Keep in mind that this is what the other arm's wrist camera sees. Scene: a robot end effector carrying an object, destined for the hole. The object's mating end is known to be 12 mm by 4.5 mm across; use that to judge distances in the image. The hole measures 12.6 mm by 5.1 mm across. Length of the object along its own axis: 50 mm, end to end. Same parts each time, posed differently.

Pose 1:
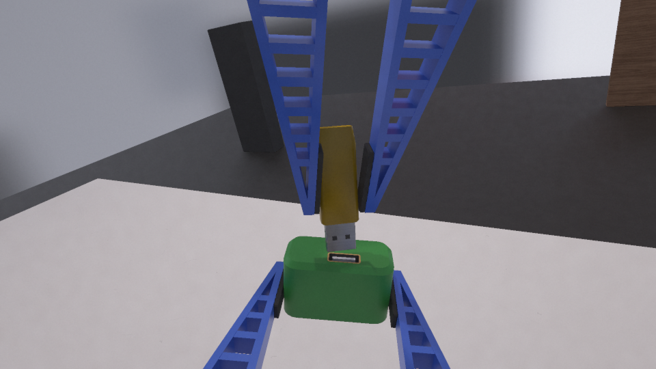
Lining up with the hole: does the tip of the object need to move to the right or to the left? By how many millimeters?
right, 1.5 mm

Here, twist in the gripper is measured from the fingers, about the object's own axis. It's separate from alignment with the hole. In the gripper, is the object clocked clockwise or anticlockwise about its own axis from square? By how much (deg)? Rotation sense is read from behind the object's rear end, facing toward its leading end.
0°

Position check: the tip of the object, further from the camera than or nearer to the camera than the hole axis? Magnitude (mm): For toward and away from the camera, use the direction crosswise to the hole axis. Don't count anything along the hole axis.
further, 0.1 mm
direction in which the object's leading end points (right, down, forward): [0.06, 0.97, 0.23]

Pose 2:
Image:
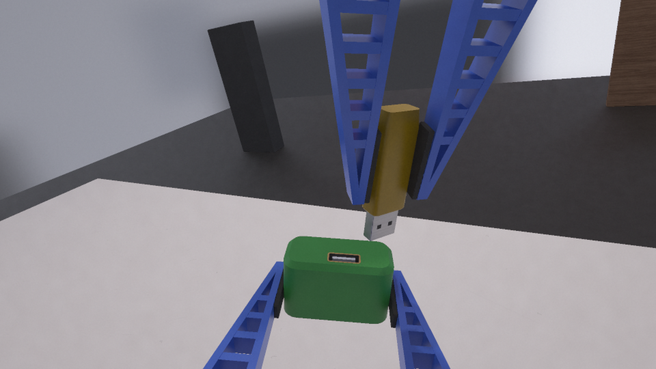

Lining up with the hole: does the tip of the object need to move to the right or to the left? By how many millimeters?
left, 12.9 mm

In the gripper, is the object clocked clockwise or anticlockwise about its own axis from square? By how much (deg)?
anticlockwise, 18°

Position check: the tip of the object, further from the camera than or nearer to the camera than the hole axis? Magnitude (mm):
nearer, 2.9 mm
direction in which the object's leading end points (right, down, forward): [-0.07, 0.89, 0.46]

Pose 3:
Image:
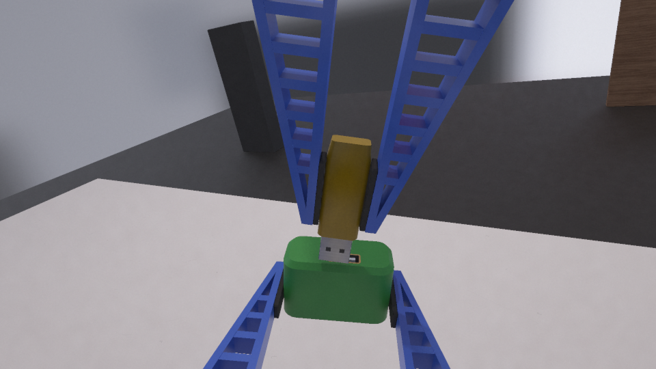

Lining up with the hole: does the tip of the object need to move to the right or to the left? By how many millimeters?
right, 4.2 mm

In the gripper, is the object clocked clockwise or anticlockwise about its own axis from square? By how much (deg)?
0°

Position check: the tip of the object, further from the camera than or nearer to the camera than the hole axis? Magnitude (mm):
nearer, 5.5 mm
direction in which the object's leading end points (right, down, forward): [-0.12, 0.90, 0.42]

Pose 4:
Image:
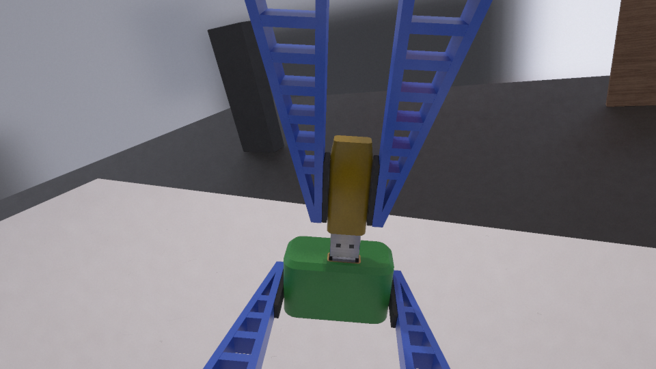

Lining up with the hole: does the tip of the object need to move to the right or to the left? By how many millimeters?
0.0 mm

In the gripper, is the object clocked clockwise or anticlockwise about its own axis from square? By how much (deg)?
0°

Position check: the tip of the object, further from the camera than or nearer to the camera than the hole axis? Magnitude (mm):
0.0 mm
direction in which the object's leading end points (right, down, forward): [-0.04, 0.91, 0.42]

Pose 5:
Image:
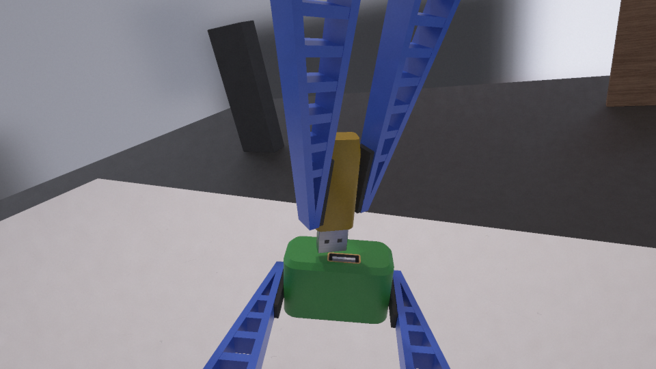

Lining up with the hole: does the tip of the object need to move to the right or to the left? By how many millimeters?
right, 5.5 mm

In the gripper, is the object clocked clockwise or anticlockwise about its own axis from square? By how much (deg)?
clockwise, 26°

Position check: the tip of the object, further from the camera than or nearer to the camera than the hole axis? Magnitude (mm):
further, 0.7 mm
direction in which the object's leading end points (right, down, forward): [-0.05, 0.87, 0.48]

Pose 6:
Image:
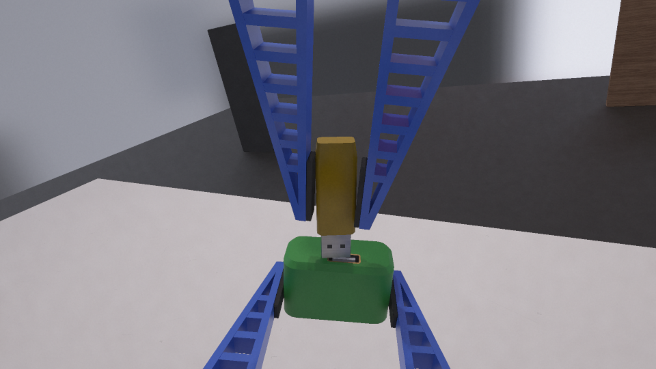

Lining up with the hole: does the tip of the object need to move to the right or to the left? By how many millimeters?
right, 3.5 mm

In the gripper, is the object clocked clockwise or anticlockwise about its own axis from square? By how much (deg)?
anticlockwise, 11°

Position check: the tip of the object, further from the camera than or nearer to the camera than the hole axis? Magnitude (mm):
further, 0.2 mm
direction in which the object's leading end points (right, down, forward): [0.01, 0.91, 0.42]

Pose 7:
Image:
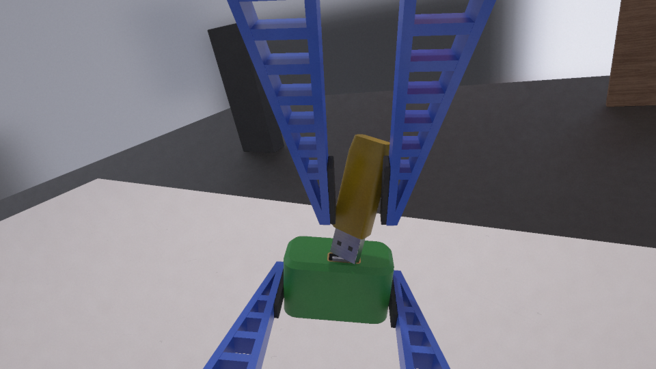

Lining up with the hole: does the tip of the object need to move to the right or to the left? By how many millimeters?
left, 0.2 mm

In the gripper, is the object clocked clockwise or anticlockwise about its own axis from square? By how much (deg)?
clockwise, 29°

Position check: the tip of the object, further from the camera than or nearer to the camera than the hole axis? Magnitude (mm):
nearer, 1.5 mm
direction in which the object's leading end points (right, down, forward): [-0.20, 0.93, 0.30]

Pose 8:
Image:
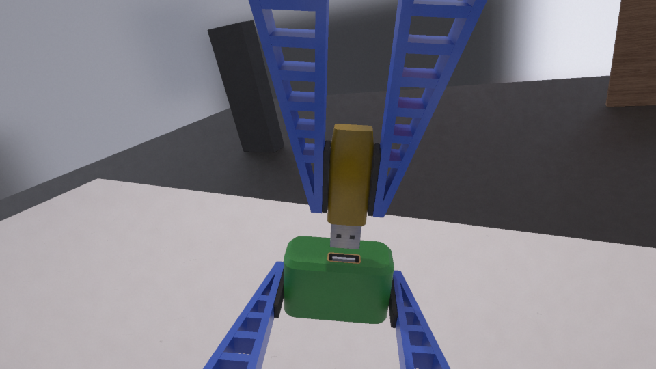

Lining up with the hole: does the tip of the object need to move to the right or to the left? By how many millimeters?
right, 0.1 mm

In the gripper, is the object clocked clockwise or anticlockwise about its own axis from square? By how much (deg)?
0°

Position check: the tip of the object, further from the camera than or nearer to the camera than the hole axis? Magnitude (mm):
further, 0.1 mm
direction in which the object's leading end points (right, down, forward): [-0.04, 0.90, 0.42]
